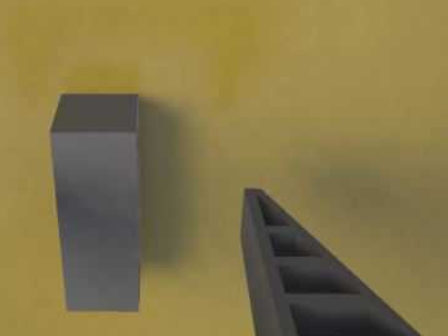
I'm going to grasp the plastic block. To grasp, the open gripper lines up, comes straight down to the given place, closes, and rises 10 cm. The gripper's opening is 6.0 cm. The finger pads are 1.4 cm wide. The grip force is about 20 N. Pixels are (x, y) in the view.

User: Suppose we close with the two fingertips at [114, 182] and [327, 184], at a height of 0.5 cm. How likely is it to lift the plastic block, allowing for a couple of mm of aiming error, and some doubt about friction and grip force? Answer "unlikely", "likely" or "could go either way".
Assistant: unlikely
